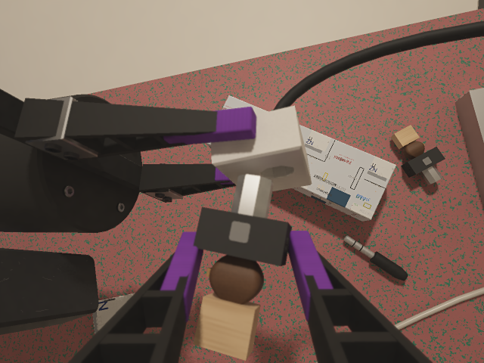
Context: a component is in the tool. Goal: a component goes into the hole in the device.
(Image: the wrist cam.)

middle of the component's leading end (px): (256, 179)
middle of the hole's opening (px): (277, 172)
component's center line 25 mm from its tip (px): (242, 249)
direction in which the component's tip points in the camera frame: [0.19, -0.96, 0.19]
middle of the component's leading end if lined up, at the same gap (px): (278, 185)
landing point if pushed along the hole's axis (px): (254, 165)
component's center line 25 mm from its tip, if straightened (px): (264, 249)

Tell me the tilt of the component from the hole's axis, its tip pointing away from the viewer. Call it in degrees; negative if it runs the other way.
-5.5

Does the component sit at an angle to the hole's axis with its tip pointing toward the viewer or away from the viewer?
toward

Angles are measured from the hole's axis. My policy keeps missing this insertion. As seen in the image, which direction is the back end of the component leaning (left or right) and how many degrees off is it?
Left, 17.0 degrees

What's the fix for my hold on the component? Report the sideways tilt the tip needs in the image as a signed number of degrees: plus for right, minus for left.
-17.0°

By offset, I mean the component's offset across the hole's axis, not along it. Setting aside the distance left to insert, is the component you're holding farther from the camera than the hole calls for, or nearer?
Nearer

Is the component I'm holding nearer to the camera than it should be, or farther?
It's nearer than it should be.

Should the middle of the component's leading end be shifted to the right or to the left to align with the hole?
right

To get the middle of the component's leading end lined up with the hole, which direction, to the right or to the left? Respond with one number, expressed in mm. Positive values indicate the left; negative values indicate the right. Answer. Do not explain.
-8
